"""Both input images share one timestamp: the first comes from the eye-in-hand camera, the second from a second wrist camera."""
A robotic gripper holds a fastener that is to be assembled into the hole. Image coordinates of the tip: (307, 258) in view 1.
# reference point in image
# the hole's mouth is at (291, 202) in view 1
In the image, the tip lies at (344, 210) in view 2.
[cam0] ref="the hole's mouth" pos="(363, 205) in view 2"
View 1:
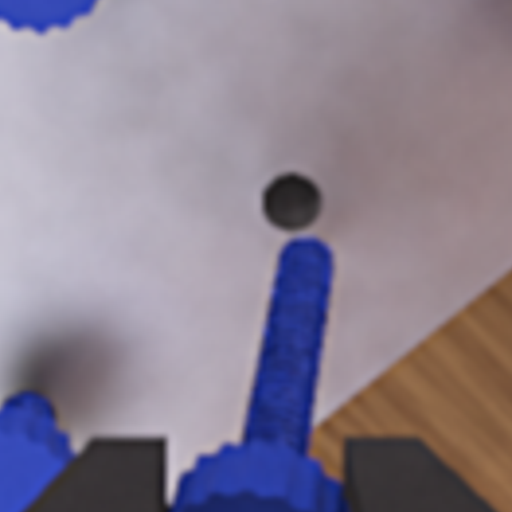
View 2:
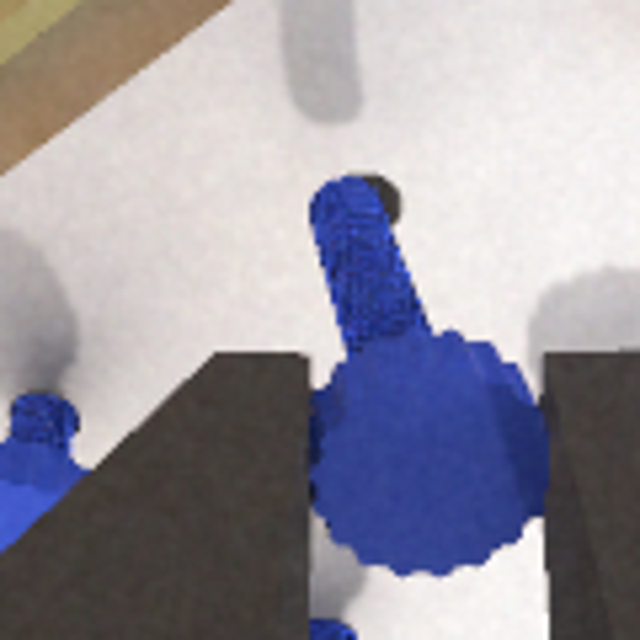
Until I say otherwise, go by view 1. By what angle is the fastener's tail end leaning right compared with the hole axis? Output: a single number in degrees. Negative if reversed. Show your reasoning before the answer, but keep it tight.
Tip at (307, 258)
20 mm back along its center line: (280, 414)
If it were straight, that would be at (323, 363)
The difference has a component of 50.2 px left
At about 14.08 px/mm, that's 50.2 / 14.08 = 3.6 mm
Its tail end leans asin(3.6 / 20) = 10° that way, so its tip points right
Answer: -10
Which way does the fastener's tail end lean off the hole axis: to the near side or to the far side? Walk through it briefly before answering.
Tip at (307, 258)
20 mm back along its center line: (280, 414)
If it were straight, that would be at (323, 363)
The difference has a component of 48.5 px to the far side
At about 13.4 px/mm, that's 48.5 / 13.4 = 3.6 mm
Its tail end leans asin(3.6 / 20) = 10° that way, so its tip points to the near side
Answer: far side
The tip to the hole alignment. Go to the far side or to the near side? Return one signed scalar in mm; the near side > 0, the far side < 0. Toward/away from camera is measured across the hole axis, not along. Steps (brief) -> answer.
View 1: tip at (307, 258), hole at (291, 202)
View 2: tip at (344, 210), hole at (363, 205)
Let g be the gap along the axis, d the offset away from view 1's camera, and s the offset to the right in view 1
s ≈ 0.6 mm
In view 1 it looks 4.8 mm out along the axis: 0.32 g + 0.95 d - 0.01 s = 4.8
In view 2 it looks 0.3 mm out along the axis: 0.57 g - 0.81 d + 0.14 s = 0.3
Solving: g = 5.1 mm, d = 3.3 mm
Answer: 3.3
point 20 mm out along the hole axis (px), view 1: (304, 290)
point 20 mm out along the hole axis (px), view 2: (358, 392)
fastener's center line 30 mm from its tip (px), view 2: (420, 433)
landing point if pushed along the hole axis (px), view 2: (346, 166)
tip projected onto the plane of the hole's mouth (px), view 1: (303, 237)
